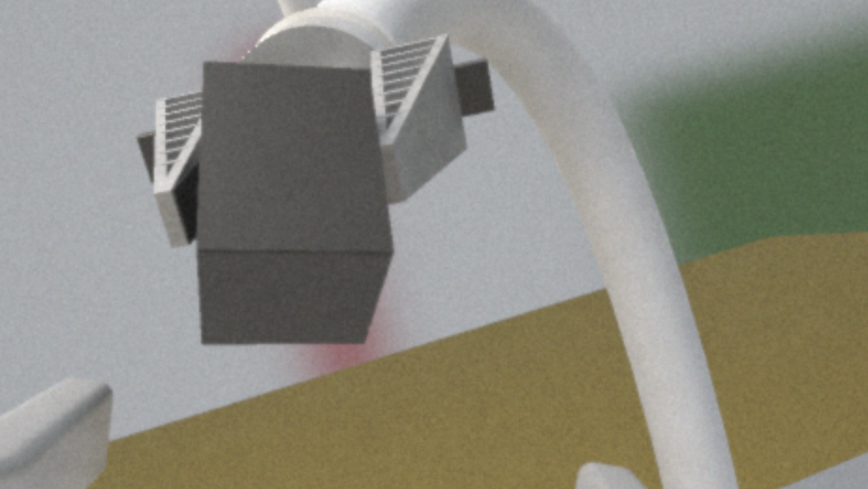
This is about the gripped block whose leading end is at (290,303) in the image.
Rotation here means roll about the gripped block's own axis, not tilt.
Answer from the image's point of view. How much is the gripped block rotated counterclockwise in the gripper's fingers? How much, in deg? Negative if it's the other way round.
-19.6
